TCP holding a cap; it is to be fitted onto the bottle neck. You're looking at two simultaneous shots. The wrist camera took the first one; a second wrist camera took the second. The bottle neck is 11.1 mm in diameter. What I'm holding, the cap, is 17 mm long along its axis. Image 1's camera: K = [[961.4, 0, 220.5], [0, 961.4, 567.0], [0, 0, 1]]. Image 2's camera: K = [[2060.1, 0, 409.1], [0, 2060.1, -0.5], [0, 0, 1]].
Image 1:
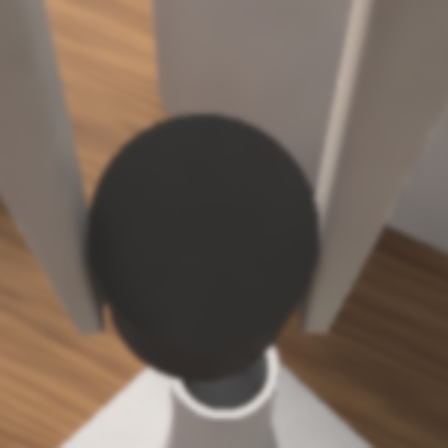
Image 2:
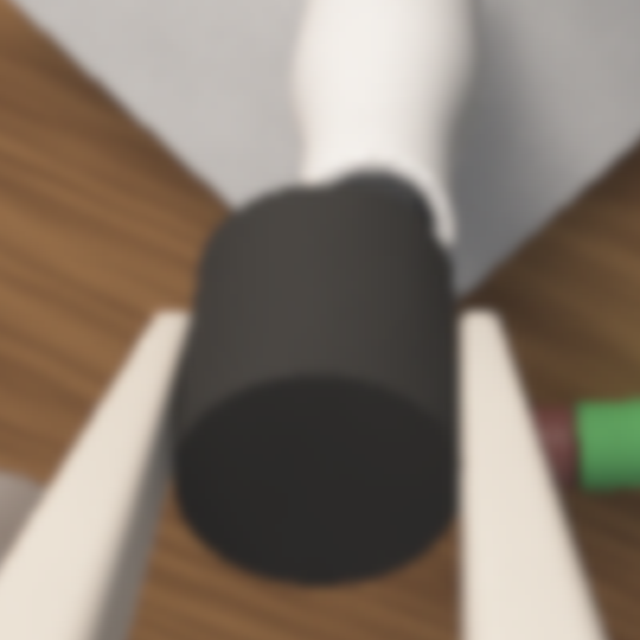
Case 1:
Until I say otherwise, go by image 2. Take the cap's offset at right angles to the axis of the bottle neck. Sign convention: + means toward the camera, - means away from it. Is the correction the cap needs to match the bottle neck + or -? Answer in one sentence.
The correction is -.
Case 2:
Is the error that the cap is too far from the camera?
No
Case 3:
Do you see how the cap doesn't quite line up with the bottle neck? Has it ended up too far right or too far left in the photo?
It's ended up too far left.
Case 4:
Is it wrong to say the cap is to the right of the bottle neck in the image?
Yes
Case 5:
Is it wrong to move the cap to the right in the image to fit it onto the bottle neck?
No
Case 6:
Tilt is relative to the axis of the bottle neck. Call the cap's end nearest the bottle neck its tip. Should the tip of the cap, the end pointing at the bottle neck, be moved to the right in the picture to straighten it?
Yes
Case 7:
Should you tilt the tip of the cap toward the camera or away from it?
away
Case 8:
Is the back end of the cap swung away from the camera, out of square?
Yes
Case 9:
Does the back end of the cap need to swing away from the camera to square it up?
No
